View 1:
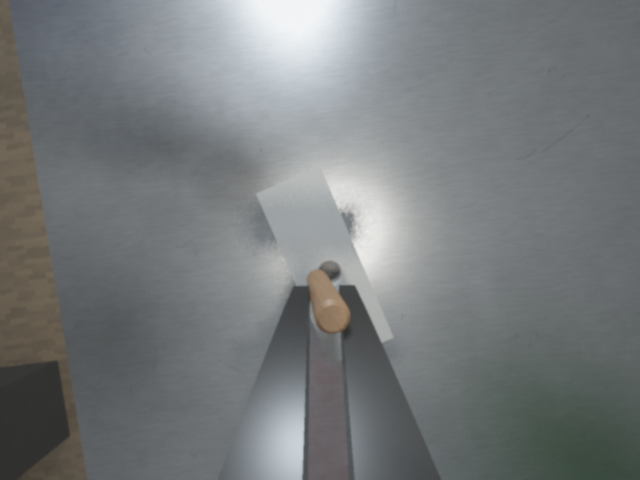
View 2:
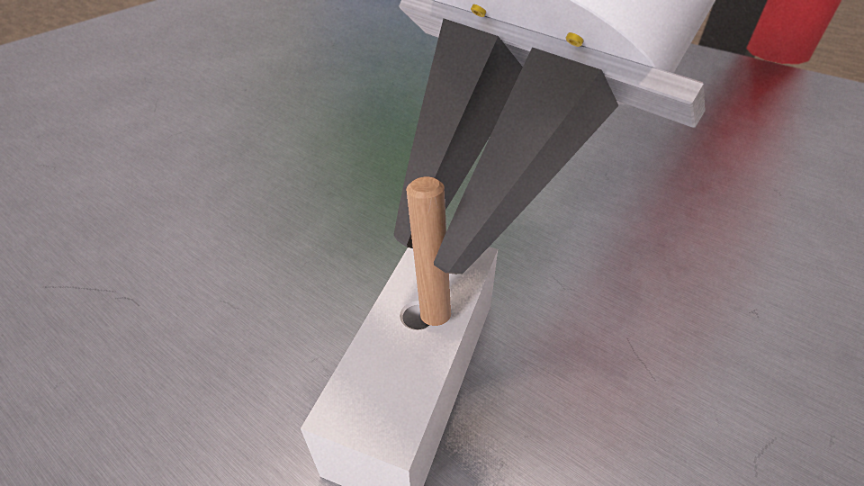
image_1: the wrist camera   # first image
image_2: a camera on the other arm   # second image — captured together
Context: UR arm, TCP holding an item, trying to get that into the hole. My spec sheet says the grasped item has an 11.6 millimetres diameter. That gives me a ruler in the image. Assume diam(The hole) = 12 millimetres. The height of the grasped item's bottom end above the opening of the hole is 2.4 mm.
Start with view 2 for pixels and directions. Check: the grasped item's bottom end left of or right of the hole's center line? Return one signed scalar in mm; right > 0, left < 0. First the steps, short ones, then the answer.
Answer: Leading end at (435, 316), hole at (418, 315)
Gap along the axis ≈ 2.4 mm
Pushed straight in, it lands at (435, 320)
Its miss has a component of 17.8 px right
Scale that way ≈ 2.6 px/mm
Offset = 17.8 / 2.6 = 6.8 mm
Final answer: 6.8

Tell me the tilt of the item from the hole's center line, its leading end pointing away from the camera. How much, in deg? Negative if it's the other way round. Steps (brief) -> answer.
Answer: Leading end at (435, 316)
50 mm back along its center line: (426, 207)
If it were straight, that would be at (436, 216)
The difference has a component of 10.0 px away from the camera
At about 2.07 px/mm, that's 10.0 / 2.07 = 4.8 mm
Its rear end leans asin(4.8 / 50) = 6° that way, so its leading end points towards the camera
Final answer: -6

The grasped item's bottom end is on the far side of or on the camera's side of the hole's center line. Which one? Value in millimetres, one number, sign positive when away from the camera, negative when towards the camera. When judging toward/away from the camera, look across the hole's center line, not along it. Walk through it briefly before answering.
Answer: Leading end at (435, 316), hole at (418, 315)
Gap along the axis ≈ 2.4 mm
Pushed straight in, it lands at (435, 320)
Its miss has a component of 5.9 px towards the camera
Scale that way ≈ 2.08 px/mm
Offset = 5.9 / 2.08 = 2.8 mm
Final answer: -2.8
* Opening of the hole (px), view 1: (329, 273)
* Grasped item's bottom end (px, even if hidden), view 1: (317, 279)
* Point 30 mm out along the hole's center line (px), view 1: (331, 284)
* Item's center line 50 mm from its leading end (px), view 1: (329, 309)
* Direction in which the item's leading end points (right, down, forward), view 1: [-0.10, -0.06, 0.99]
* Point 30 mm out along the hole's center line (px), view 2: (416, 261)
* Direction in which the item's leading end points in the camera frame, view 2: [0.06, 0.78, 0.62]
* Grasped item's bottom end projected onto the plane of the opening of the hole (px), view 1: (317, 278)
